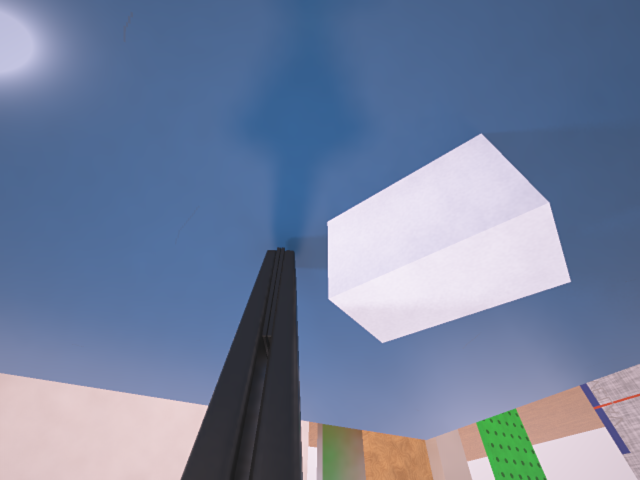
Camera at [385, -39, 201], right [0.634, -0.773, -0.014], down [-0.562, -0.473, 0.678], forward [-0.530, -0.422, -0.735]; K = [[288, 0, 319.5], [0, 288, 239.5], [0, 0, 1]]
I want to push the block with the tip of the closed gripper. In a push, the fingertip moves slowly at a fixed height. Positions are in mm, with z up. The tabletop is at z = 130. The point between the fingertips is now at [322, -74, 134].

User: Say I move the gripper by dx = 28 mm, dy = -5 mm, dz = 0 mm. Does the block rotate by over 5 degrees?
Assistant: Yes.

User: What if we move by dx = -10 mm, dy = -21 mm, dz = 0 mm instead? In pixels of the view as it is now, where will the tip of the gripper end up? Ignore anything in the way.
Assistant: [312, 299]

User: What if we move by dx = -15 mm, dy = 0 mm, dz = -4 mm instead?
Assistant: [261, 275]

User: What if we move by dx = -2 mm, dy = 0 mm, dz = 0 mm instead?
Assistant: [279, 265]
